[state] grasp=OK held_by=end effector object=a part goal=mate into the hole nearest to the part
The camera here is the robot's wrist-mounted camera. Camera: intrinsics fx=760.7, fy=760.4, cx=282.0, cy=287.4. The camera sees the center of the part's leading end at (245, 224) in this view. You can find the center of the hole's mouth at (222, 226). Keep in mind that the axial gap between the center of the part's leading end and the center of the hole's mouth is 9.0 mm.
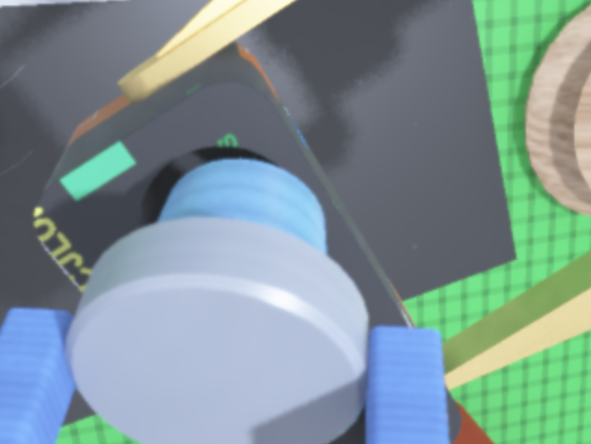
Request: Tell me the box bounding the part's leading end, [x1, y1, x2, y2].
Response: [166, 159, 323, 280]
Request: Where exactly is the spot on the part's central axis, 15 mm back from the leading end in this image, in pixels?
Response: (230, 304)
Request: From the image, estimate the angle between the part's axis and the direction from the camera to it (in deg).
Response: 42°
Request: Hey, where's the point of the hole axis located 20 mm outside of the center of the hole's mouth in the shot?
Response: (227, 286)
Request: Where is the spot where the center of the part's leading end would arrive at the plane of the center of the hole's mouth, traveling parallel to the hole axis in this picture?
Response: (241, 201)
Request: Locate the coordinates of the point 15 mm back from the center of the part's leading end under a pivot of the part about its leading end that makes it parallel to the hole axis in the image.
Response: (252, 271)
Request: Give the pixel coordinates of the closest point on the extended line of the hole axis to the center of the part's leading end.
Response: (224, 250)
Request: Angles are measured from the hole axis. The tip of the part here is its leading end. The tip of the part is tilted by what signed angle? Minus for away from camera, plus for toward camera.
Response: +18°
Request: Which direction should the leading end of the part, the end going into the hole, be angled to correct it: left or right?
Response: left
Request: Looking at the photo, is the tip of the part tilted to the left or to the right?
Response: To the right.
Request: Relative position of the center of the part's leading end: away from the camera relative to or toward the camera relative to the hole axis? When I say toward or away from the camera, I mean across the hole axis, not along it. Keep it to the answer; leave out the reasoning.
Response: toward
